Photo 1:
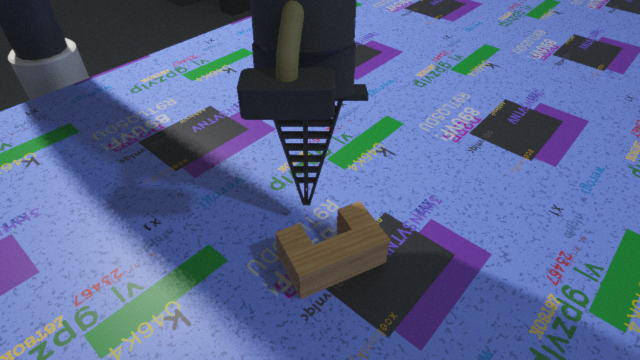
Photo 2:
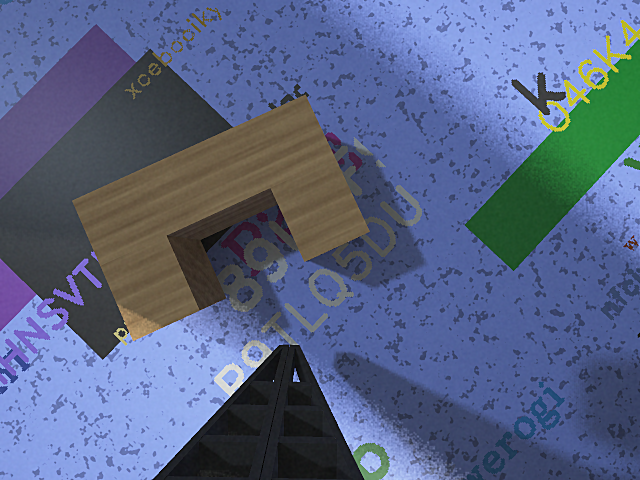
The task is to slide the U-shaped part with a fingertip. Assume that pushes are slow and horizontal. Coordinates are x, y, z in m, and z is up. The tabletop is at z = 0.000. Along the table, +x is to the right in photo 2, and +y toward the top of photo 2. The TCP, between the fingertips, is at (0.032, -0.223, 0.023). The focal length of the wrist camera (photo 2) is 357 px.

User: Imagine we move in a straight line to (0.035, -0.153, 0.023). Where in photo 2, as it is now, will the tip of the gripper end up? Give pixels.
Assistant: (297, 150)

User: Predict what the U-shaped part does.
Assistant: It slides, and turns counterclockwise by about 35° (seen from above).

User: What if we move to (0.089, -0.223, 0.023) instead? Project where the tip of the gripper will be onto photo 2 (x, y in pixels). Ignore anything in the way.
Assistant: (456, 354)

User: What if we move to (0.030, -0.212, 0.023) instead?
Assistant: (282, 321)
